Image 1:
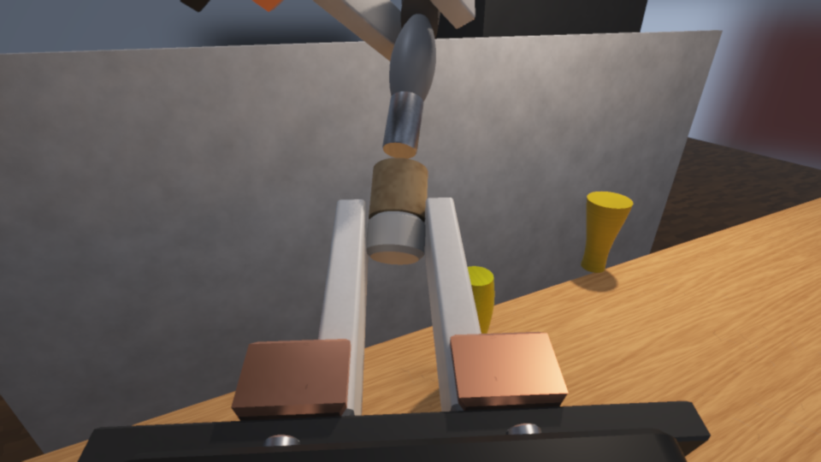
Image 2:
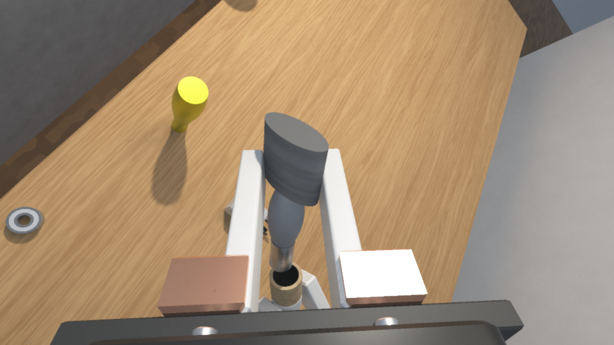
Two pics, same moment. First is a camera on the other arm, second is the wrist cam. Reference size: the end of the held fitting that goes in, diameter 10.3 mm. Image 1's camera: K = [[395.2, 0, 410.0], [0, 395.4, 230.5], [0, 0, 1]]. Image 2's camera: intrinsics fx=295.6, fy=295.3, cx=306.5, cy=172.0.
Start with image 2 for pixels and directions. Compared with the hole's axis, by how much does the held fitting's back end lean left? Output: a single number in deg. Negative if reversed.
-6
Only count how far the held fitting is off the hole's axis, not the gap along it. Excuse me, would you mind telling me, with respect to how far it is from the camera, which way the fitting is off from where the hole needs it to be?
Too far from the camera
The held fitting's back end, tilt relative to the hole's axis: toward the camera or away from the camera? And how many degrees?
0°
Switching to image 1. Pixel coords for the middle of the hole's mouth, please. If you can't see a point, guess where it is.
(400, 171)
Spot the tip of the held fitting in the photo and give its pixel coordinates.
(399, 151)
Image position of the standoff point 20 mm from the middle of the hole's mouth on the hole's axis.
(404, 111)
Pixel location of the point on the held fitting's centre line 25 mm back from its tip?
(410, 78)
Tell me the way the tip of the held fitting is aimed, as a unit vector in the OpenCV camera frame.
[-0.13, 0.95, -0.27]
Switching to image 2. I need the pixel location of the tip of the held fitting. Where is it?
(280, 262)
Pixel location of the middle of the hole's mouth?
(285, 274)
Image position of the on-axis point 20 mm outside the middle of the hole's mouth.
(284, 247)
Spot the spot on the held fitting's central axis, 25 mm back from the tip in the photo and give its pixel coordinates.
(284, 224)
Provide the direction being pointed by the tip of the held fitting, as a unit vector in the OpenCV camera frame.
[-0.12, 0.79, 0.60]
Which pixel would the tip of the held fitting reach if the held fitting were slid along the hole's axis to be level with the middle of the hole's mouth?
(281, 272)
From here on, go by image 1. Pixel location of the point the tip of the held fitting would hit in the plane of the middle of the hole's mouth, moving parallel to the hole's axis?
(397, 175)
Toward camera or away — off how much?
2.3 mm away from the camera.
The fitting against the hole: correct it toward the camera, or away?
toward the camera
